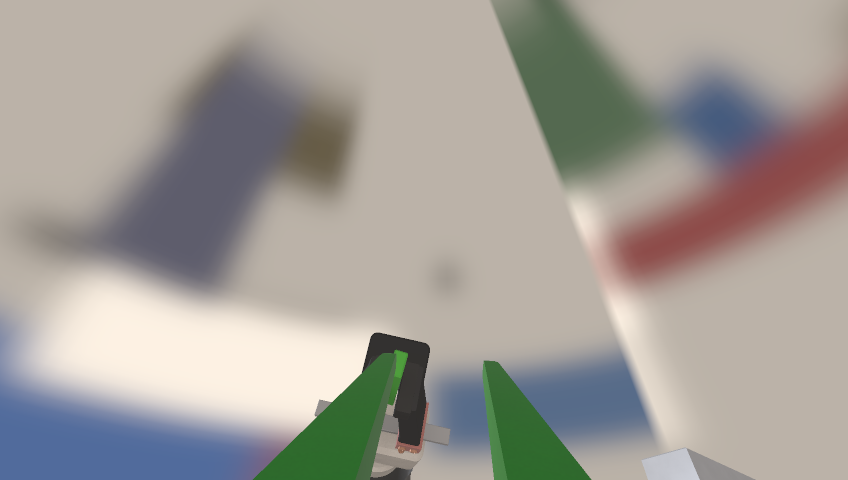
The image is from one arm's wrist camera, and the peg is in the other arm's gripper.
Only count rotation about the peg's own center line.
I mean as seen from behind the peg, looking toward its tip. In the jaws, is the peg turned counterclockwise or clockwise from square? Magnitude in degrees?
4° counterclockwise
